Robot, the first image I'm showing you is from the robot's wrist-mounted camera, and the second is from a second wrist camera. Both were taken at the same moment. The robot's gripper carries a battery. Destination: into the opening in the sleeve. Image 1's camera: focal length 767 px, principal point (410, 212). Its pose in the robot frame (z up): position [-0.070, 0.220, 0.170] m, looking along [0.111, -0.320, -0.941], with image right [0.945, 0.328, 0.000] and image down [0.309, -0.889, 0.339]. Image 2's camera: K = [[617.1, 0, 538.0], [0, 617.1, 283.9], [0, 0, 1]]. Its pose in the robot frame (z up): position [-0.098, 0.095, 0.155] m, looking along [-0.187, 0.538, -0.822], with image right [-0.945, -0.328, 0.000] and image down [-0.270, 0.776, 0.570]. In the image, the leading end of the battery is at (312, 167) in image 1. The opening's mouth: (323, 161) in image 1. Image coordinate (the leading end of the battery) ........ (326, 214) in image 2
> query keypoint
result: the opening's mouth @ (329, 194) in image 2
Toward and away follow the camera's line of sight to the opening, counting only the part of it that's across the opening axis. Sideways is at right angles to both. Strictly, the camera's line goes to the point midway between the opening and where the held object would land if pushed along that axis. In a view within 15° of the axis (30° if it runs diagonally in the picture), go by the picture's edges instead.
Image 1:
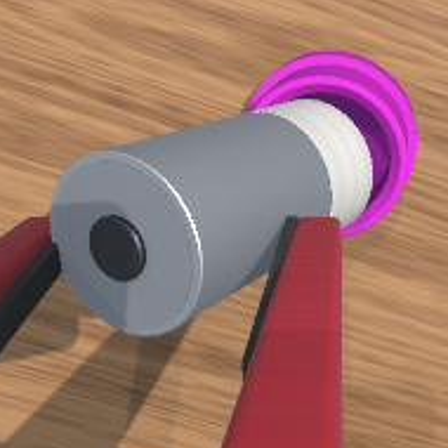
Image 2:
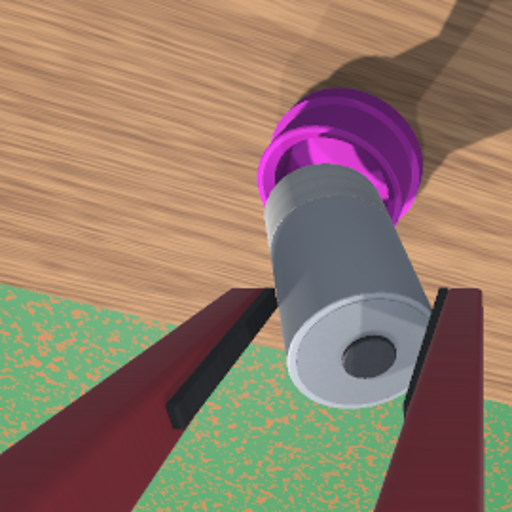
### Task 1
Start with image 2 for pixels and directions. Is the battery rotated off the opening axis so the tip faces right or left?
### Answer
left
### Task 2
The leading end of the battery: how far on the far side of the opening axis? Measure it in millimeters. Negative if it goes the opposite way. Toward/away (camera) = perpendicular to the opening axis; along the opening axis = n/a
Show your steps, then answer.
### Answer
Image 2: tip at (326, 214), opening at (329, 194)
Image 1: tip at (312, 167), opening at (323, 161)
Let g be the gap along the axis, d the offset away from image 2's camera, and s the offset to the right in image 2
s ≈ 1.6 mm
In image 2 it looks 4.4 mm out along the axis: 0.53 g + 0.85 d - 0.01 s = 4.4
In image 1 it looks 1.8 mm out along the axis: 0.3 g - 0.93 d - 0.23 s = 1.8
Solving: g = 8.0 mm, d = 0.2 mm
=> 0.2
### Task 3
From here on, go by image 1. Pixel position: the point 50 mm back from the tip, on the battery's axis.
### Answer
(120, 247)
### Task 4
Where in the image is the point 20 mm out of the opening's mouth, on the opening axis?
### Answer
(310, 192)
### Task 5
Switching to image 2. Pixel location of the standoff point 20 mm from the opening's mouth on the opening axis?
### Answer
(303, 236)
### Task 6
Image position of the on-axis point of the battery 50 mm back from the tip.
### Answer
(368, 354)
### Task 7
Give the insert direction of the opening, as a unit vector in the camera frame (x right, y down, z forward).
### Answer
[0.00, -0.57, 0.82]
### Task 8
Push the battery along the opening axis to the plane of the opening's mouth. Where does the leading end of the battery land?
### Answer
(335, 199)
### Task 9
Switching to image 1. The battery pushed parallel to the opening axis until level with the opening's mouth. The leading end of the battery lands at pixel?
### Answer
(317, 155)
